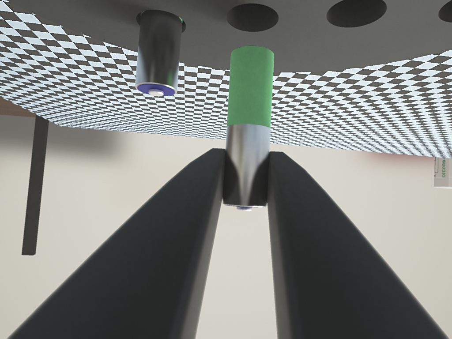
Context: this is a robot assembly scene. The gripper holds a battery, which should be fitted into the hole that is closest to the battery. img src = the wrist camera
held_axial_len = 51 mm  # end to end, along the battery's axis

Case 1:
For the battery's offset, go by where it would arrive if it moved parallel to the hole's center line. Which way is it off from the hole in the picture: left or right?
Right

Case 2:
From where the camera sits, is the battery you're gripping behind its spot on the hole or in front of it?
Behind
